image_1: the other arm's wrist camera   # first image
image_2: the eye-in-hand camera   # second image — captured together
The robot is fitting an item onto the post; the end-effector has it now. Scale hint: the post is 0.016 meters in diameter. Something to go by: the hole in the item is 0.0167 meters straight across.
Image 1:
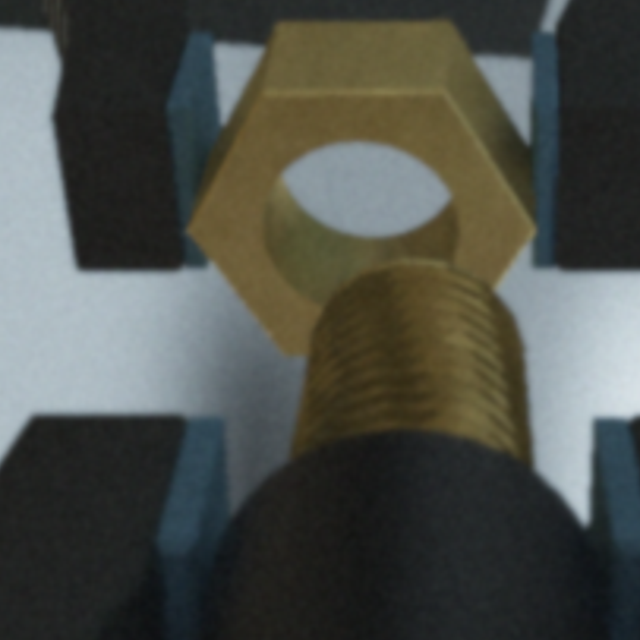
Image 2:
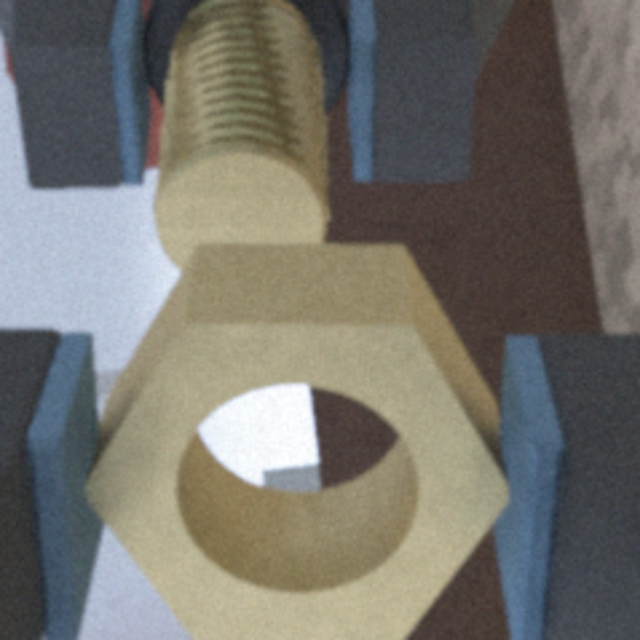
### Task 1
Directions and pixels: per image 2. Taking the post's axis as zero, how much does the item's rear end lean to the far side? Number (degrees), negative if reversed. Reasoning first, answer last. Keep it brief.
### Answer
If it were straight, the item would be seen about 38° from end-on
It's seen about 29° from end-on
Its rear end leans 38 - 29 = 9° to the near side, so its leading end points to the far side
So: -9
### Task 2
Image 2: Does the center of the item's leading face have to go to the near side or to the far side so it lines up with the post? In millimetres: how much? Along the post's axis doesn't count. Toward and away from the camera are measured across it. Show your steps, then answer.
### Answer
Image 2: leading end at (300, 398), post at (240, 225)
Image 1: leading end at (361, 231), post at (416, 354)
Let g be the gap along the axis, d the offset away from image 2's camera, and s the offset to the right in image 2
s ≈ 5.0 mm
In image 2 it looks 12.9 mm out along the axis: 0.52 g + 0.85 d - 0.03 s = 12.9
In image 1 it looks 10.2 mm out along the axis: 0.41 g - 0.91 d - 0.07 s = 10.2
Solving: g = 25.4 mm, d = -0.2 mm
So: 0.2 mm to the far side
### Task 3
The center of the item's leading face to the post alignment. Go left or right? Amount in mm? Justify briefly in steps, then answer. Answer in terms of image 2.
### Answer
Leading end at (300, 398), post at (240, 225)
Gap along the axis ≈ 25.2 mm
Pushed straight on, it lands at (297, 223)
Its miss has a component of 56.8 px right
Scale that way ≈ 11.29 px/mm
Offset = 56.8 / 11.29 = 5.0 mm
So: 5.0 mm left
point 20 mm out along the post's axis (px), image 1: (420, 254)
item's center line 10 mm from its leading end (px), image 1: (368, 175)
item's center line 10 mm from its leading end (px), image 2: (298, 466)
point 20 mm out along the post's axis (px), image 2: (236, 359)
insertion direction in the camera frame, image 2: [-0.02, -0.62, 0.79]
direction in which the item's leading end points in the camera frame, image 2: [0.00, -0.48, 0.88]
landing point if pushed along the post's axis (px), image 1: (346, 354)
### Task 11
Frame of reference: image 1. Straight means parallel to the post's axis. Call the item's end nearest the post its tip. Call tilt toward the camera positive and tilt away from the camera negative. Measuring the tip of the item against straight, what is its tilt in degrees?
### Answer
-10°
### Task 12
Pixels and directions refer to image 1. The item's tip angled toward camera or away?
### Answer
away
